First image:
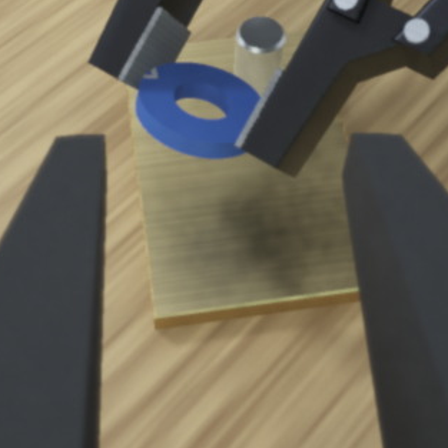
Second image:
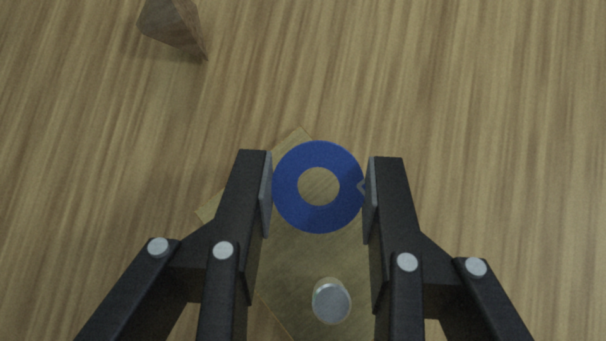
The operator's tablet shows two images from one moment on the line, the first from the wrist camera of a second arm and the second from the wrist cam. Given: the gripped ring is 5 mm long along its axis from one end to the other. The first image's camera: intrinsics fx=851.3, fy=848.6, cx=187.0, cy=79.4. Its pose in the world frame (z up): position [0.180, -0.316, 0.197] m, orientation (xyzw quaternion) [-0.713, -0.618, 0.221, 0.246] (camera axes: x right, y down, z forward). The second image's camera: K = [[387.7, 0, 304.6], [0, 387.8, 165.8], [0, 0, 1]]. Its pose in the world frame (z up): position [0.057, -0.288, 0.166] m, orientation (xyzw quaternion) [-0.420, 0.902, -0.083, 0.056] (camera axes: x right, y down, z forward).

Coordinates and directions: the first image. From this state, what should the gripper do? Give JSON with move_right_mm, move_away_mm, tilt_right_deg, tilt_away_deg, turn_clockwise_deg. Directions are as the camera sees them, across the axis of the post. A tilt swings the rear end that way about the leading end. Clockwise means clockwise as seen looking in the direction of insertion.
{"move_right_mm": 13.8, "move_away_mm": 34.6, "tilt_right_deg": -12, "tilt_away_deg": -17, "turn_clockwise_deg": 0}
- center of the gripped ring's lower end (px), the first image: (198, 116)
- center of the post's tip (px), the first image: (261, 32)
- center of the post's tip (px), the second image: (331, 304)
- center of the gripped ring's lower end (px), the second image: (318, 185)
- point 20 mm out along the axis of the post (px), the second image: (334, 315)
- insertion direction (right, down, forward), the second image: [0.03, 0.20, 0.98]
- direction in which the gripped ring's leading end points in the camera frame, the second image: [0.08, -0.17, 0.98]
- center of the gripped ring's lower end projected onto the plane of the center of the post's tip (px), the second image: (318, 189)
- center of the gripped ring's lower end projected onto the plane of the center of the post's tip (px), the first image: (198, 141)

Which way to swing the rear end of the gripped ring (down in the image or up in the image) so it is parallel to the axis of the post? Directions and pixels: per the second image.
up

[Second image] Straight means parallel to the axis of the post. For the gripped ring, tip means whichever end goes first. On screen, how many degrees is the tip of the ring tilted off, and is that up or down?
21°, up
